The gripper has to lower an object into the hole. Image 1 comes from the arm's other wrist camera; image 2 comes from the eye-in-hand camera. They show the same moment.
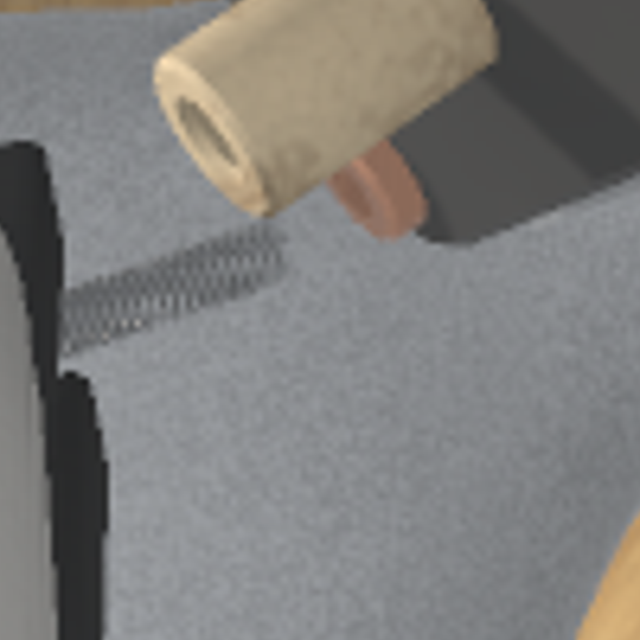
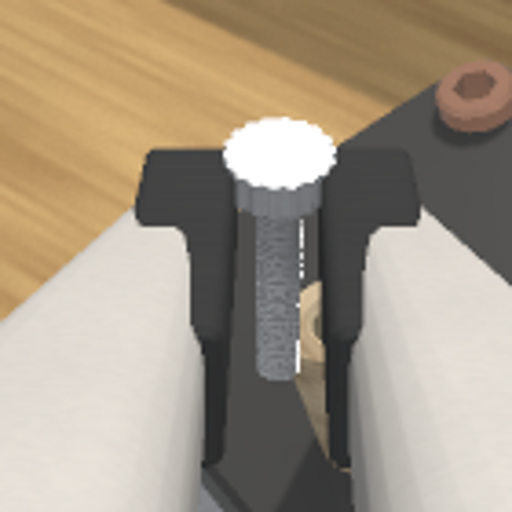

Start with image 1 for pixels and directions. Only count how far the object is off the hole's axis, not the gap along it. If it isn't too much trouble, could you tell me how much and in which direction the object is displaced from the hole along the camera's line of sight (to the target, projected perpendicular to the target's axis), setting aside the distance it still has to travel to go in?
1 mm toward the camera
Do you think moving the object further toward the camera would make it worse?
Yes
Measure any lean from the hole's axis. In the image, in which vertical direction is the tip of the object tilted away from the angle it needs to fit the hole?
Down
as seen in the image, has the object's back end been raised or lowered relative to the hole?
it's been raised.
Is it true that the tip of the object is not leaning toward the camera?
Yes
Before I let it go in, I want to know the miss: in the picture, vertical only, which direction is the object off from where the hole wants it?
Down
